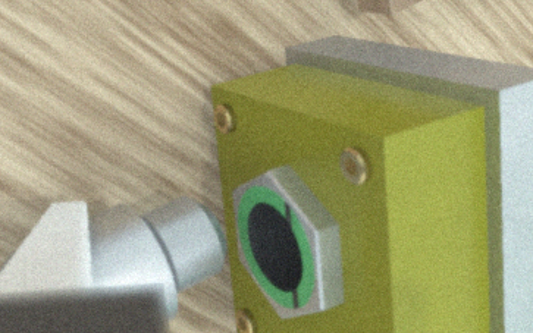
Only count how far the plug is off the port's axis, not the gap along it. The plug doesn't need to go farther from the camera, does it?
No, it doesn't.
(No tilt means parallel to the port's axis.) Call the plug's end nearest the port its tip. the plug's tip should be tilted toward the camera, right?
no
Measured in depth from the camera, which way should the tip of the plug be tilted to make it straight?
Away from the camera
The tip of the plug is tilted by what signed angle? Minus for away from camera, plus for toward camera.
+4°
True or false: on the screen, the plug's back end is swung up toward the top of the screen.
False
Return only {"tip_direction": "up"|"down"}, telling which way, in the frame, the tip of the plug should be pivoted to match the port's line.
{"tip_direction": "down"}
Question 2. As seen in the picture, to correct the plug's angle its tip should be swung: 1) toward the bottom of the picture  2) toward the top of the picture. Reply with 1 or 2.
1
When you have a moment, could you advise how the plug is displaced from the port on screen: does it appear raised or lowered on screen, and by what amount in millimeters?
Raised, 7 mm
